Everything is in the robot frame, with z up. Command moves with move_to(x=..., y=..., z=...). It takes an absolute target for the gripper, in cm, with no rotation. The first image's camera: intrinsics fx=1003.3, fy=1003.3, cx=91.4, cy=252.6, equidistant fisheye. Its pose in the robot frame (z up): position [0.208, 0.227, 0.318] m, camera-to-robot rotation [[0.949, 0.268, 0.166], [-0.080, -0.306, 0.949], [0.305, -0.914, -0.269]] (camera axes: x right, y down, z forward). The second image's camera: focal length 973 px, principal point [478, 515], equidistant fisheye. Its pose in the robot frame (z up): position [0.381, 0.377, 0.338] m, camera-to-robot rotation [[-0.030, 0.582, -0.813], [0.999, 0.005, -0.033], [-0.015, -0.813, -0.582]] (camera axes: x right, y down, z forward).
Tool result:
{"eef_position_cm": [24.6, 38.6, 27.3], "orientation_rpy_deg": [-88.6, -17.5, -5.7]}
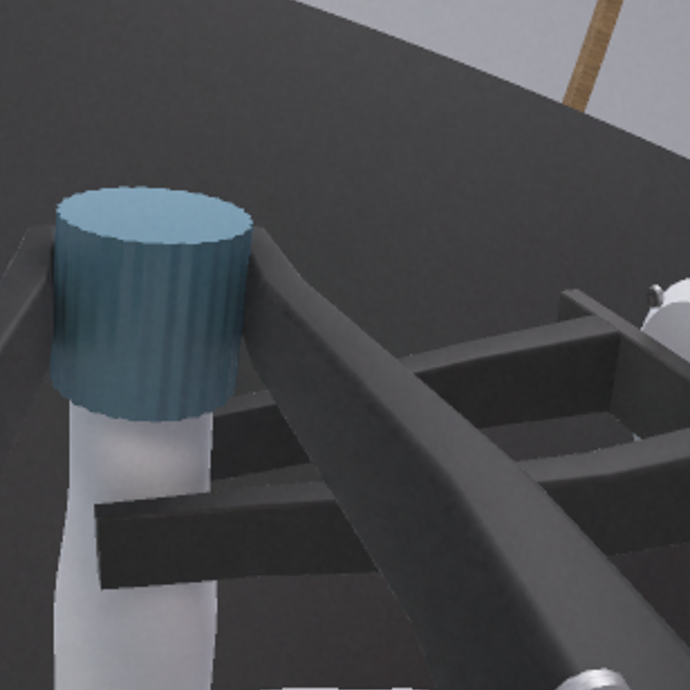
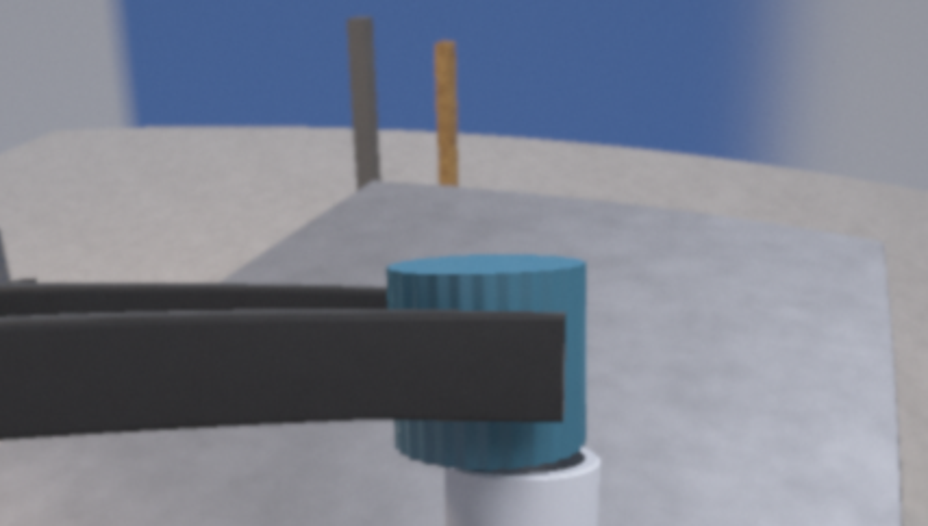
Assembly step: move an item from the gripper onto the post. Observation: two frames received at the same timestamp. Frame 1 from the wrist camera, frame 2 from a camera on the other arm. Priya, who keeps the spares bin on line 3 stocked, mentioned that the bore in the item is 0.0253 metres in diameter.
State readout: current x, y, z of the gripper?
[24.6, 38.6, 27.3]
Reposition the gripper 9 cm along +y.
move_to(x=24.6, y=47.6, z=27.3)
